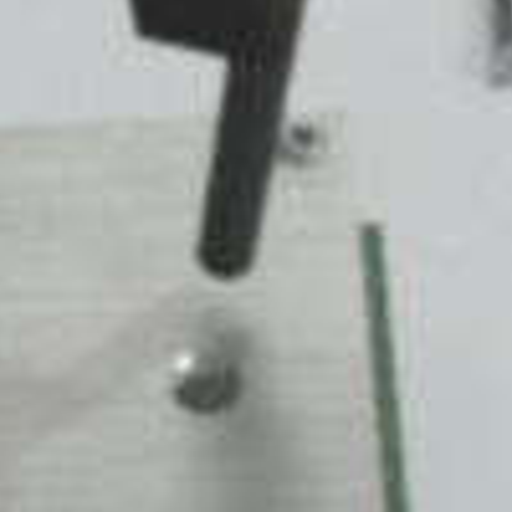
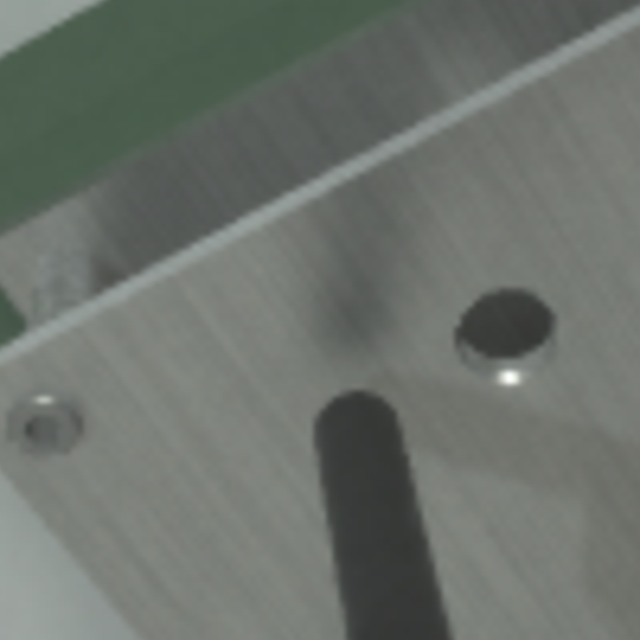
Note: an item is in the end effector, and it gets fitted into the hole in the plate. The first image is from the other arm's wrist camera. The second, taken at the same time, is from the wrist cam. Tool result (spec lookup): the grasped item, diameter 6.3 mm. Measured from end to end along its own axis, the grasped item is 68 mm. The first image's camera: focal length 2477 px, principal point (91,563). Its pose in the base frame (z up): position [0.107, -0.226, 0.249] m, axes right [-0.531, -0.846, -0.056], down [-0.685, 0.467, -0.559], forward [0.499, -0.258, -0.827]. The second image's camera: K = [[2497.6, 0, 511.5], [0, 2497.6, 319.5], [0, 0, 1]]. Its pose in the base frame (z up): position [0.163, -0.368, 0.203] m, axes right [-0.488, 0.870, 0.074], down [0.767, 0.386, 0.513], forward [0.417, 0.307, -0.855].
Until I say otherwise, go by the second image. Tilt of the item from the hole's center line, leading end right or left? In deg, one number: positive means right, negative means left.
-4
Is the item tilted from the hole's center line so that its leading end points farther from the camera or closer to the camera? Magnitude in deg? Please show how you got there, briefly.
If it were straight, the item would be seen about 33° from end-on
It's seen about 24° from end-on
Its rear end leans 33 - 24 = 9° closer to the camera, so its leading end points farther from the camera
Answer: 9° farther
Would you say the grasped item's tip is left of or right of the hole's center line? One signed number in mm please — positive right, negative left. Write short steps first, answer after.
Leading end at (355,427), hole at (508,335)
Gap along the axis ≈ 6.1 mm
Pushed straight in, it lands at (354,382)
Its miss has a component of 158.0 px left
Scale that way ≈ 13.56 px/mm
Offset = 158.0 / 13.56 = 11.7 mm
Answer: -11.7
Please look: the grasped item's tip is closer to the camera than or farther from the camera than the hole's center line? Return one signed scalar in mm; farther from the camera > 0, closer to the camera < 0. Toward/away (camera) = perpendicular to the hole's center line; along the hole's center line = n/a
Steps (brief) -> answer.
The second image: leading end at (355,427), hole at (508,335)
The first image: leading end at (224,258), hole at (205,384)
Let g be the gap along the axis, d the offset away from the second image's camera, and s the offset to the right in the second image
s ≈ -11.7 mm
In the second image it looks 5.0 mm out along the axis: 0.52 g + 0.85 d + 0.05 s = 5.0
In the first image it looks 2.3 mm across the axis (right is positive): -0.91 d - 0.42 s = 2.3
Solving: g = 6.0 mm, d = 2.9 mm
Answer: 2.9
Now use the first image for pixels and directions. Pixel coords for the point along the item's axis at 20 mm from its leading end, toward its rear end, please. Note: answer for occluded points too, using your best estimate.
(245,144)
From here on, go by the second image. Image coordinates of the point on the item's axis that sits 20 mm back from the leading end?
(381,553)
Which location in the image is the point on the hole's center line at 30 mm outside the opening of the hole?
(543,581)
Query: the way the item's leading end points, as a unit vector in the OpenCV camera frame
[-0.14, -0.37, 0.92]
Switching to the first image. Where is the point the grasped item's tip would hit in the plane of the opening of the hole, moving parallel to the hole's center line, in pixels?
(225,296)
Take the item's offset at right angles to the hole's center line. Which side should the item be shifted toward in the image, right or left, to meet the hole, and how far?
Left, 2.3 mm
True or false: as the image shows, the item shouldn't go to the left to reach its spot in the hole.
False
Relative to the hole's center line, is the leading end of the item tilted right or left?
Left
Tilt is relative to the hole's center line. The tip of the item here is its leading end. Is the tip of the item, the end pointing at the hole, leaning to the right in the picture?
No
